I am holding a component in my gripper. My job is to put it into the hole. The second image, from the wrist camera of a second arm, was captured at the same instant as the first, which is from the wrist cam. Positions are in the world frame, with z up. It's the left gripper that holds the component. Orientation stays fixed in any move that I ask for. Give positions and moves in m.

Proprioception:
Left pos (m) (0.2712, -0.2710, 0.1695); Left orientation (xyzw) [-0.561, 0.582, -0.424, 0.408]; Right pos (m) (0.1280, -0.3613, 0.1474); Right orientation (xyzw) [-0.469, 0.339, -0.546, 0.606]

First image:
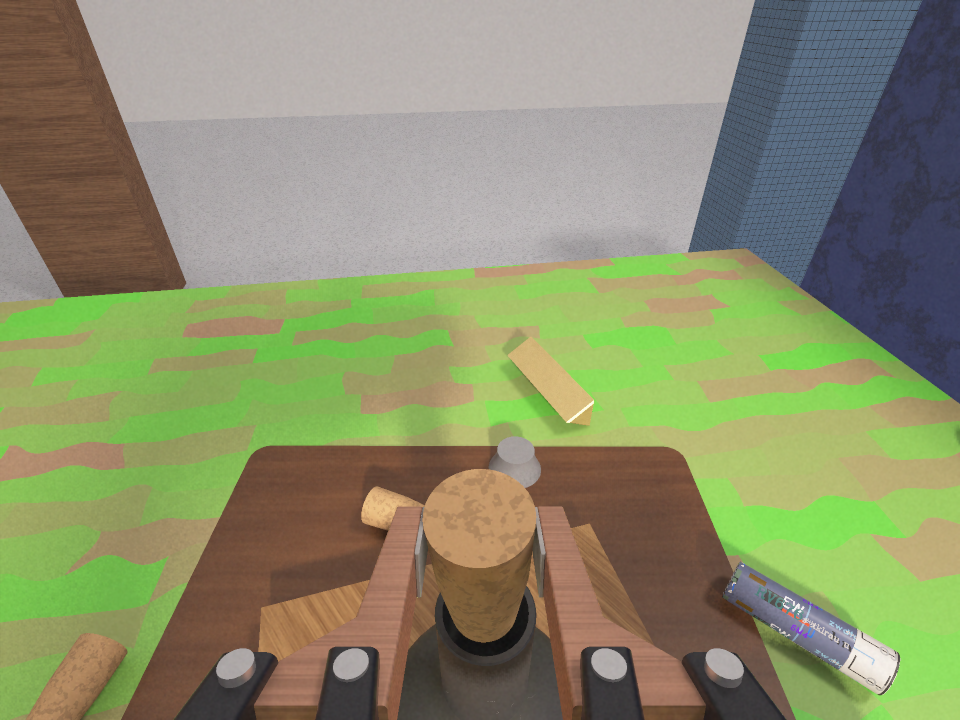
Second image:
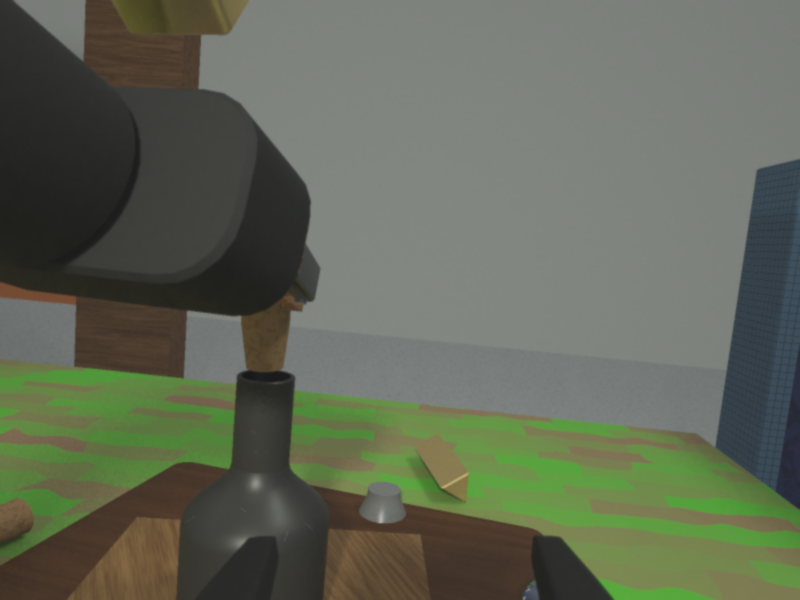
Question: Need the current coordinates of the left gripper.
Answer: (0.2712, -0.2710, 0.1695)
